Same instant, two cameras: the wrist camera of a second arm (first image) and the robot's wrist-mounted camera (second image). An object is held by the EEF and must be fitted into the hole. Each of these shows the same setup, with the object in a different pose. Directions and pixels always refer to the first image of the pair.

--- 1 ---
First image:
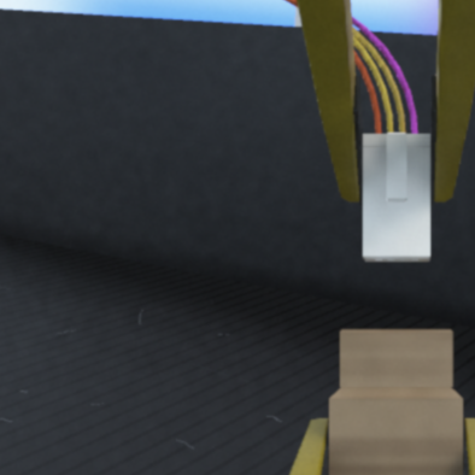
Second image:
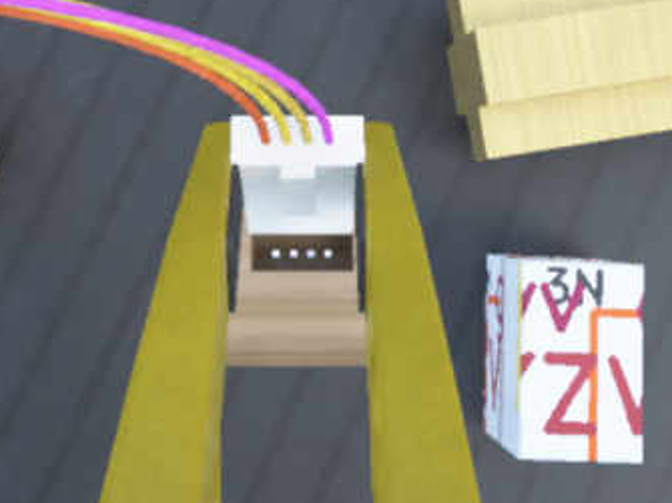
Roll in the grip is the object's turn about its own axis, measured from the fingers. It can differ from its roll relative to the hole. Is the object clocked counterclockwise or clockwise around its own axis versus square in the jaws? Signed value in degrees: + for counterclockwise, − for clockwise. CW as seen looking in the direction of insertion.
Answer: 0

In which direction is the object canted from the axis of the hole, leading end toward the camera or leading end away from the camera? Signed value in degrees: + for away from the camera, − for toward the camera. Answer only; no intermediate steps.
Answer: 0
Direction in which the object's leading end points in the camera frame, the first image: [0.00, 1.00, -0.04]

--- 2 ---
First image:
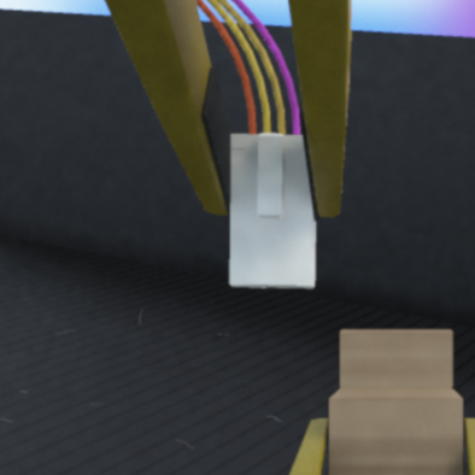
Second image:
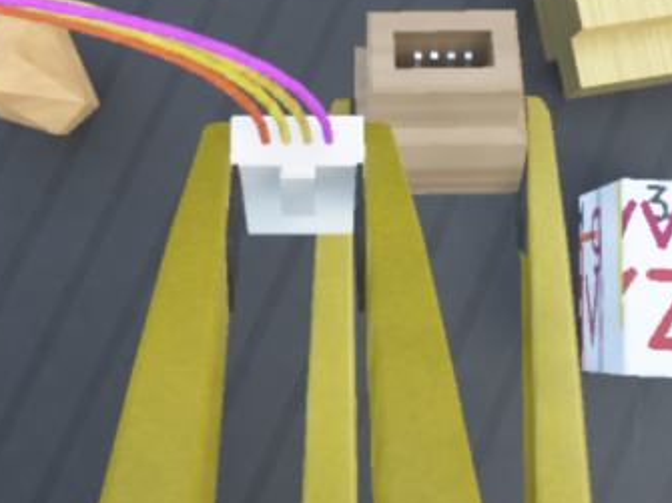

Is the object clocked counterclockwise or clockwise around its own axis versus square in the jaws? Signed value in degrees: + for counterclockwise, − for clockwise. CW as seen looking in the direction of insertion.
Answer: 0

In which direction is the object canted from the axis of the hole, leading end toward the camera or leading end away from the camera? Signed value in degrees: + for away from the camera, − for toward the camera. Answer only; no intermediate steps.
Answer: 5
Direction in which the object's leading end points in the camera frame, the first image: [-0.02, 1.00, 0.05]
